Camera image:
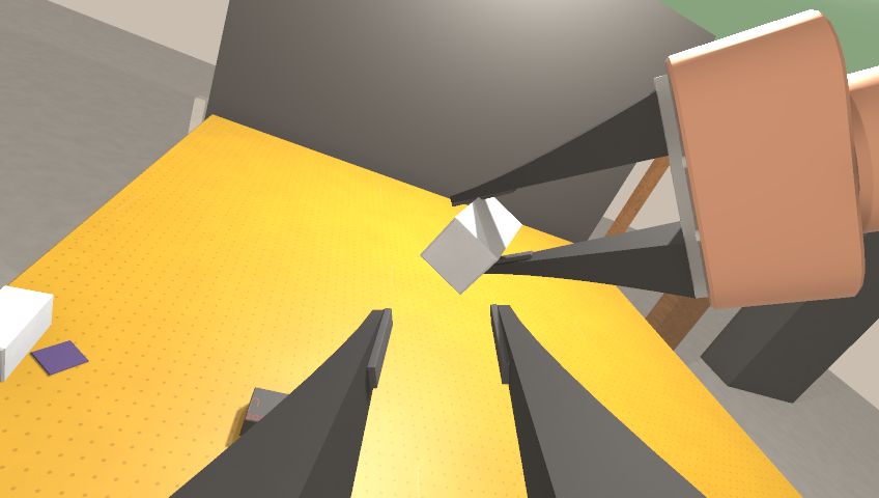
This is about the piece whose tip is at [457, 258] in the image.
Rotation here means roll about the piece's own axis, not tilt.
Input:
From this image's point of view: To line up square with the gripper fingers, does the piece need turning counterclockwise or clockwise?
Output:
clockwise
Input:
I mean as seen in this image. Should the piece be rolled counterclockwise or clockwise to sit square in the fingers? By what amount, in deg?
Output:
31 deg clockwise
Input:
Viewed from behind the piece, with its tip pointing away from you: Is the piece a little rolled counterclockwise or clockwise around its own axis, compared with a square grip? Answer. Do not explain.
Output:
clockwise
